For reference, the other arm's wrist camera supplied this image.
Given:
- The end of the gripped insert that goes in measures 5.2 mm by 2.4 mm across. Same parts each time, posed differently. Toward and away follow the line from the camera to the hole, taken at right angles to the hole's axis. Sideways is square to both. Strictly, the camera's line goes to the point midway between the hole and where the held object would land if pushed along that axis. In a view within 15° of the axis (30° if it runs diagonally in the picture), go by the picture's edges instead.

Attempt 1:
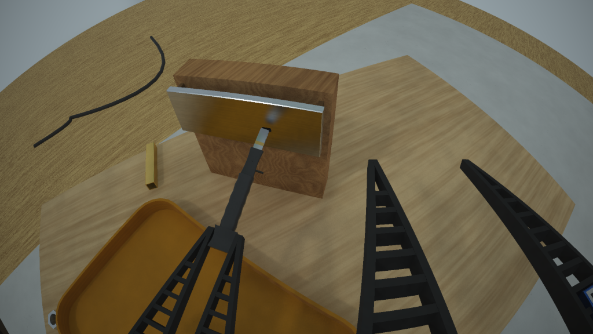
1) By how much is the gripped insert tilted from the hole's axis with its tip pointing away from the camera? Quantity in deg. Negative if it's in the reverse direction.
-11
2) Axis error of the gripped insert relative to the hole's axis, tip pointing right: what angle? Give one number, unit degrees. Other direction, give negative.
-4
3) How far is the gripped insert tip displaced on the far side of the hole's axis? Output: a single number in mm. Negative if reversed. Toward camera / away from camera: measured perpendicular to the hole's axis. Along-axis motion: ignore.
-3.2
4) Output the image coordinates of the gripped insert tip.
(264, 129)
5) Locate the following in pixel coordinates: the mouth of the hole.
(266, 129)
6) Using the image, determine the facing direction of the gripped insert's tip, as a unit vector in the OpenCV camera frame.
[0.27, -0.86, 0.43]

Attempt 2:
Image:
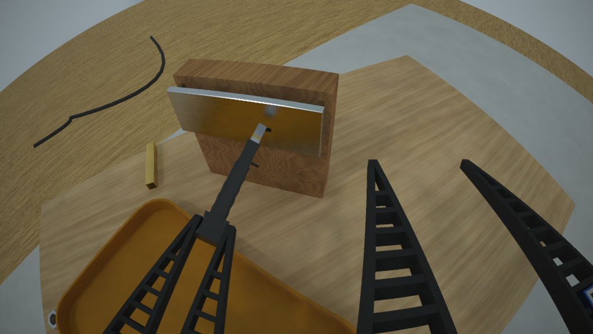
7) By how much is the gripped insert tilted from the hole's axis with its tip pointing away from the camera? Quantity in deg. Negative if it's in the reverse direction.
0
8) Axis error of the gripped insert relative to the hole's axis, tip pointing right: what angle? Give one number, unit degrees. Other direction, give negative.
0
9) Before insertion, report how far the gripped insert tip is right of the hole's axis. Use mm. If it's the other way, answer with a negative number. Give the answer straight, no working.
-3.2
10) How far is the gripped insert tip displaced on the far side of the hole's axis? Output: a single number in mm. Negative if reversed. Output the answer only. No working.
-6.8
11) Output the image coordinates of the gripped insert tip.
(262, 125)
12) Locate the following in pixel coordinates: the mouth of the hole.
(266, 129)
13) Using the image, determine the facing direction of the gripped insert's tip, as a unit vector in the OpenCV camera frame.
[0.27, -0.75, 0.60]
